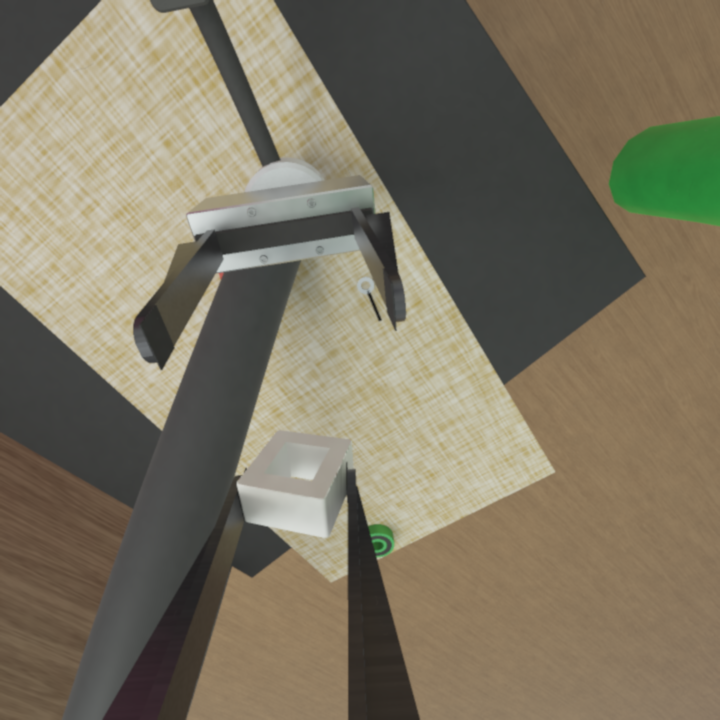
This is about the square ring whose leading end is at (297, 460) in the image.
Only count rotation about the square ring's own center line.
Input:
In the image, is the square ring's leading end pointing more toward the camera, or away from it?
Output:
Toward

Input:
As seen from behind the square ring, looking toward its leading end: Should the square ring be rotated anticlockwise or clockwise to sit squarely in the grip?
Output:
Clockwise
